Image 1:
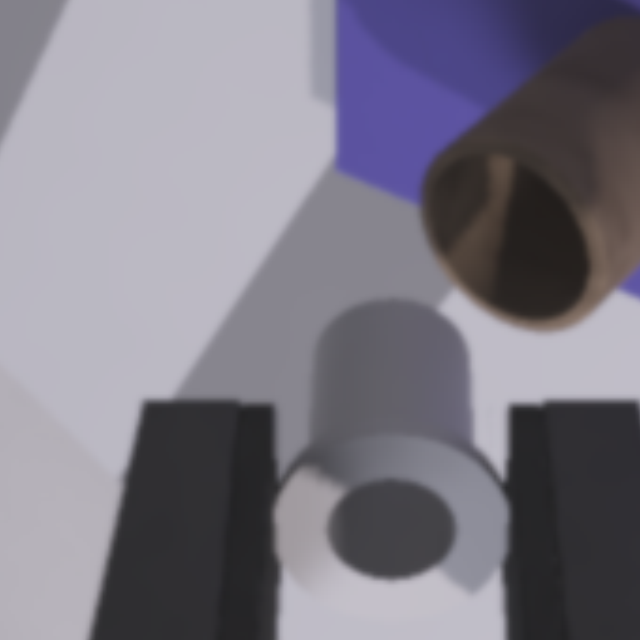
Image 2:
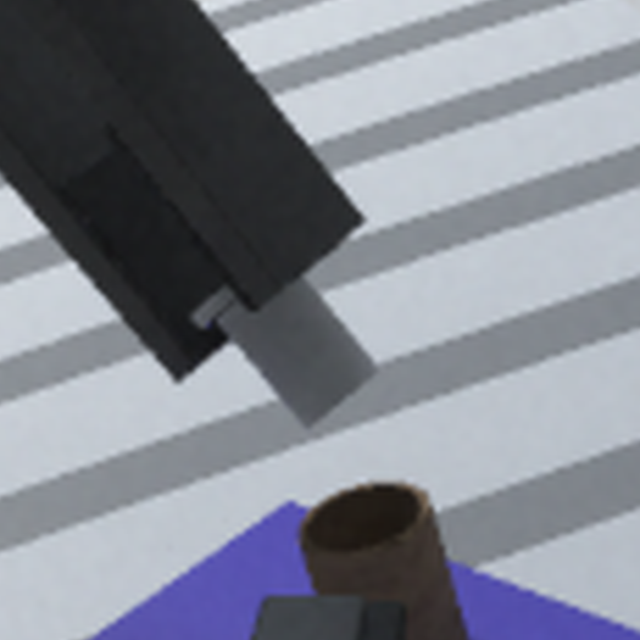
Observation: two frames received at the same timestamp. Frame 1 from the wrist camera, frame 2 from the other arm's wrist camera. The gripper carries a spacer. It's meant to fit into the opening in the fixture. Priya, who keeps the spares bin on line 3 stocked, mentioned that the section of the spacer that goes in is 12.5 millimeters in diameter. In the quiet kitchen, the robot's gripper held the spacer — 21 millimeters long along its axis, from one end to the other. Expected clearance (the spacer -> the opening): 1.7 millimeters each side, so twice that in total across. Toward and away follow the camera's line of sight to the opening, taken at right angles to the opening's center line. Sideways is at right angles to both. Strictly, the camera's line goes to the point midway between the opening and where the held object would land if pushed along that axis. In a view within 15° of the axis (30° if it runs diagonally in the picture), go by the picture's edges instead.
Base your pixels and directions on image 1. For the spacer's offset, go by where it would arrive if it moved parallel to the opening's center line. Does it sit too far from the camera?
Yes.
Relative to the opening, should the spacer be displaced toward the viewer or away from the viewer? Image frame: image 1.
Toward the viewer
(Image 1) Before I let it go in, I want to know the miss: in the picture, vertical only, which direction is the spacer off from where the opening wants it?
Down
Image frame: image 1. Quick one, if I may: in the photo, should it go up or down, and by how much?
Up, 1.2 mm
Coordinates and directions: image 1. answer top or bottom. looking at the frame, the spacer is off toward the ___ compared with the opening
bottom
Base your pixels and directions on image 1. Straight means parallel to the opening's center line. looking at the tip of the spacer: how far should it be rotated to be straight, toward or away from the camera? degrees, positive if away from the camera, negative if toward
-26°
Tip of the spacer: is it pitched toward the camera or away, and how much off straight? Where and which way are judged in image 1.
Away, 26°
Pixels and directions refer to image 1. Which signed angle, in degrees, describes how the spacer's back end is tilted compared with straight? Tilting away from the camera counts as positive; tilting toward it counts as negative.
-26°
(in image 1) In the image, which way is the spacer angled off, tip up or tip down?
Tip up
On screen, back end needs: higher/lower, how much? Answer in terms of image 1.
Higher, 25°
